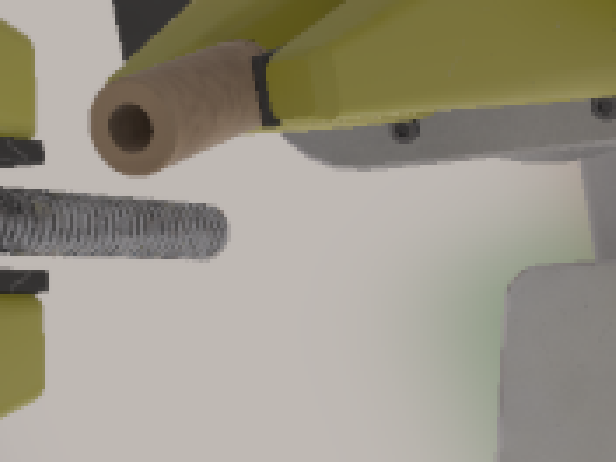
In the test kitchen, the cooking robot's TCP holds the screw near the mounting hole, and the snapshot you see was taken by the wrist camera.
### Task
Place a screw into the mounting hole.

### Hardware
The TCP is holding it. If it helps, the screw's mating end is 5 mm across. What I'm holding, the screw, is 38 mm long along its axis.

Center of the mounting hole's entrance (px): (130, 128)
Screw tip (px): (206, 231)
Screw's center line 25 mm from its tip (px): (35, 222)
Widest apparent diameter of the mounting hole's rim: 51 px
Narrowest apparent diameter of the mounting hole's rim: 43 px
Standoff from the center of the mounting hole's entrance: 26.0 mm
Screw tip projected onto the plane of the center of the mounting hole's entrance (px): (324, 169)
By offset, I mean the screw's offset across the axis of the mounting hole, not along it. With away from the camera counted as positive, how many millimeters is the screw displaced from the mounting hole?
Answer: -18.3 mm
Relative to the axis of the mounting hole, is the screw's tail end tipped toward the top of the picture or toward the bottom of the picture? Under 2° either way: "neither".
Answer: Up
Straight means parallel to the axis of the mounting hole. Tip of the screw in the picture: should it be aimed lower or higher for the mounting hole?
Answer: higher
